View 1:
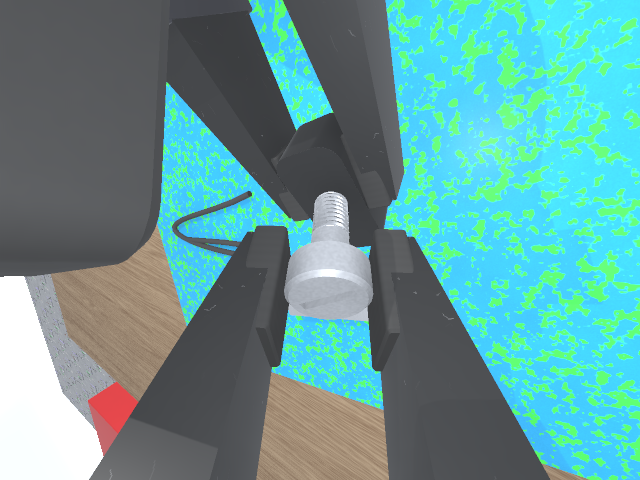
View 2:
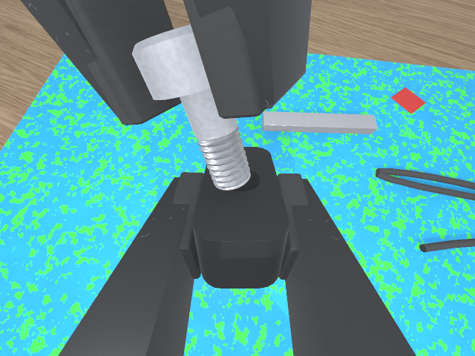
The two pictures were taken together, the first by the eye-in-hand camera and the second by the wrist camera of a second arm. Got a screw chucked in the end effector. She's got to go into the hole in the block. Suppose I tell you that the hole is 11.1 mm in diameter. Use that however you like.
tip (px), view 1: x=331, y=204
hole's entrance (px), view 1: x=332, y=208
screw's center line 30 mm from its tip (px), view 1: x=328, y=292
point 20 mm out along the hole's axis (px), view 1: x=314, y=260
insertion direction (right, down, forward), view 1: [0.25, -0.76, 0.59]
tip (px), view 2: x=232, y=178
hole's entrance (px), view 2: x=241, y=178
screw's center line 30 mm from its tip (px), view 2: x=188, y=44
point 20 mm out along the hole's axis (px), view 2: x=242, y=106
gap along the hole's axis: 2.6 mm
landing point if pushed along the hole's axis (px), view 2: x=232, y=187
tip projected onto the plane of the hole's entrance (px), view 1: x=333, y=198

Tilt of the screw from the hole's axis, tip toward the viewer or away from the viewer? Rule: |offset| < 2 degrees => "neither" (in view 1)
away

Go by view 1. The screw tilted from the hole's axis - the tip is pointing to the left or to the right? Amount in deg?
left, 11 degrees

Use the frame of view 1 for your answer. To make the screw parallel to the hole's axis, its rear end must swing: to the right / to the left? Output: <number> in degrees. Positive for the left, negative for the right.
11

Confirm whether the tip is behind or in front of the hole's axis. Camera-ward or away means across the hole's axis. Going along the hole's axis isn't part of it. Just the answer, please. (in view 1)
in front

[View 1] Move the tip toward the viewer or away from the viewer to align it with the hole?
away

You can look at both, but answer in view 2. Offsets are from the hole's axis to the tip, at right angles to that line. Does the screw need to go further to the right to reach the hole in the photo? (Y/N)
Y

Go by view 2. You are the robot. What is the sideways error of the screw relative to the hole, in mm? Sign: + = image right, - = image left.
-2.3 mm
